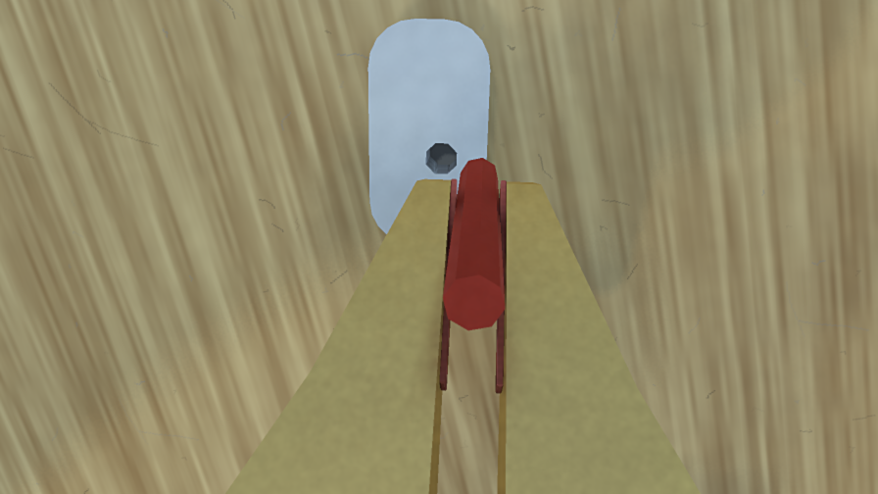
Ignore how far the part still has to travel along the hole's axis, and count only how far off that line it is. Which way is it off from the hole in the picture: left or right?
Right
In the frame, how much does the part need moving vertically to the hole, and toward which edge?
1.2 mm, toward the bottom edge
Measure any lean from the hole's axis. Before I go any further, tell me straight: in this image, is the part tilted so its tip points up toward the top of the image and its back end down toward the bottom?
Yes
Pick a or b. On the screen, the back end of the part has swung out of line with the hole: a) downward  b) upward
a
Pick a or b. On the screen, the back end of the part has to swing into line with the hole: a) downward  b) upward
b
